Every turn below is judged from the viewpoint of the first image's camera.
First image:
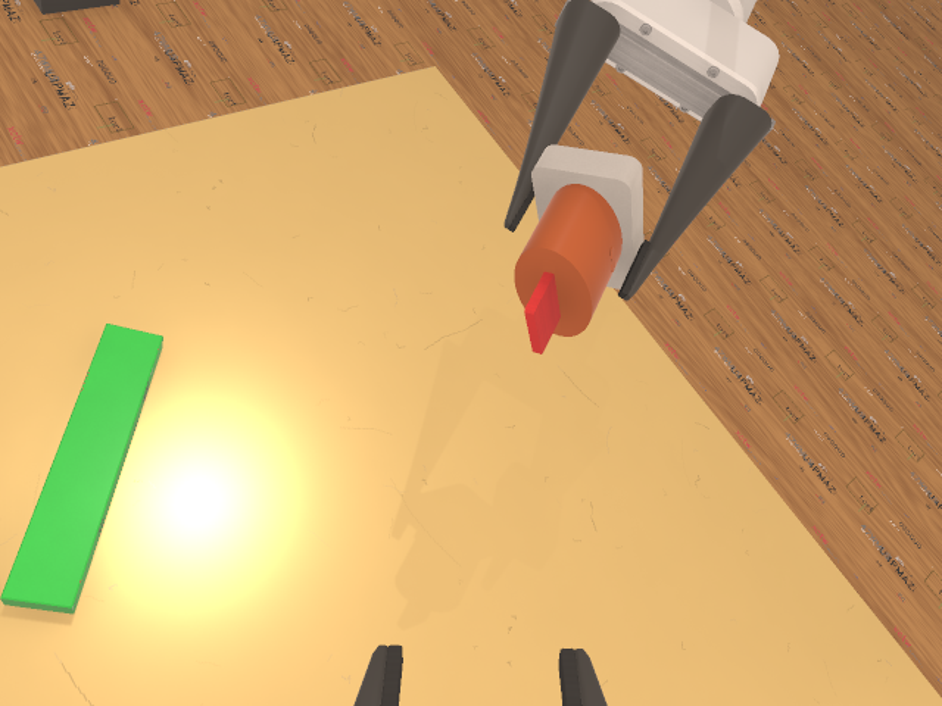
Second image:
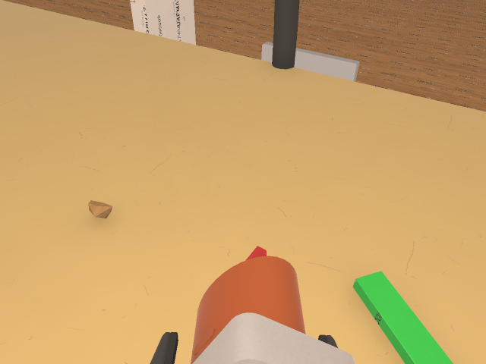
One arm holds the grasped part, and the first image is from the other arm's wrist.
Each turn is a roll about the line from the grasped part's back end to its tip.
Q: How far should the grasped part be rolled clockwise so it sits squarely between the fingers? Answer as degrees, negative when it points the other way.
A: +30
